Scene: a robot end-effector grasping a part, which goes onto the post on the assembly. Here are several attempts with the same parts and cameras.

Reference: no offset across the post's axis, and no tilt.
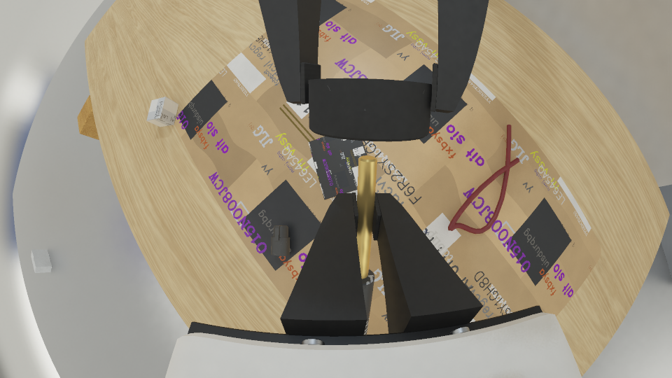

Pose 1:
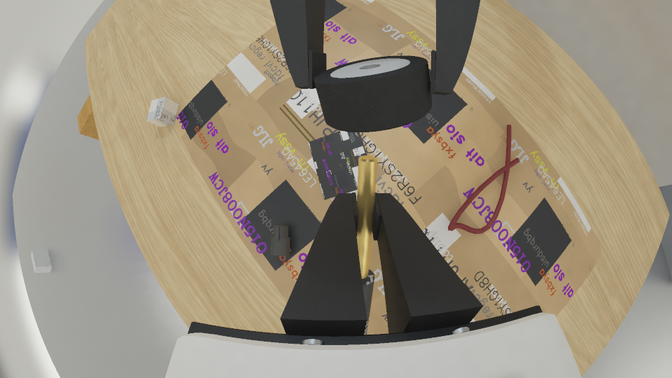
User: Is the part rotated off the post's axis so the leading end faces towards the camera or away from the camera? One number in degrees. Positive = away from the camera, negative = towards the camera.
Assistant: 15
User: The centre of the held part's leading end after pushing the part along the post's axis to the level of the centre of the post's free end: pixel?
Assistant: [376, 150]
